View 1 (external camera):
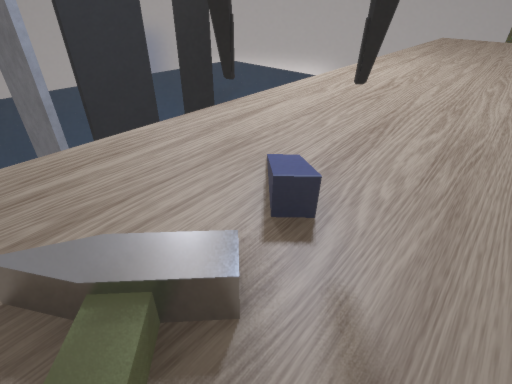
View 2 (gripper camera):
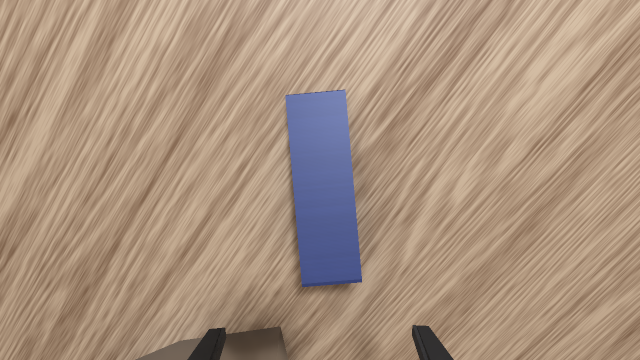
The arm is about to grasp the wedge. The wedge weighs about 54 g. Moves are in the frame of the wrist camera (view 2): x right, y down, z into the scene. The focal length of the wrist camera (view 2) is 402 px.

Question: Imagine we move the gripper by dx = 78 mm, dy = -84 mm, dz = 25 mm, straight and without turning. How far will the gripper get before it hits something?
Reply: All the way

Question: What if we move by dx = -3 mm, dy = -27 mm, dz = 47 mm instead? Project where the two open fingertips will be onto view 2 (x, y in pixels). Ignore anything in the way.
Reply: (241, 243) and (384, 241)

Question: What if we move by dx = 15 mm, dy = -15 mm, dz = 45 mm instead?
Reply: (277, 268) and (421, 266)
